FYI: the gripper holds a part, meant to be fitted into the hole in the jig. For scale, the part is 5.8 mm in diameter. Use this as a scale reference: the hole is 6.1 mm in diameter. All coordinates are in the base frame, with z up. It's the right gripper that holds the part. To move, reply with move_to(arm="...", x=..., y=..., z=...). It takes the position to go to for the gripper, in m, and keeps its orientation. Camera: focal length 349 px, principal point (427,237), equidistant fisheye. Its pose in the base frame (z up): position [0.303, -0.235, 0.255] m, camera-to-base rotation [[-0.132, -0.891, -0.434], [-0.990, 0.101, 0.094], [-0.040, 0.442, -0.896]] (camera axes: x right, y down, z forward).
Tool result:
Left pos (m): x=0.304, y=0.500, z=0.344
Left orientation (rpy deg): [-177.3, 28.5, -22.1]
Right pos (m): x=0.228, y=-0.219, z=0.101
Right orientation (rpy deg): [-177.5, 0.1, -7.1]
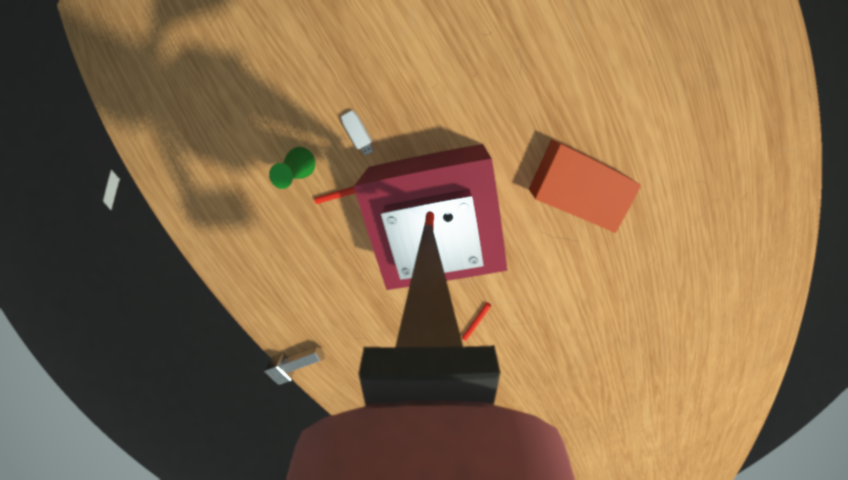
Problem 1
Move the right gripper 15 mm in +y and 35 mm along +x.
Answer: move_to(arm="right", x=0.263, y=-0.204, z=0.101)
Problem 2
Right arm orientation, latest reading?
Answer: [-177.5, 0.1, -7.1]
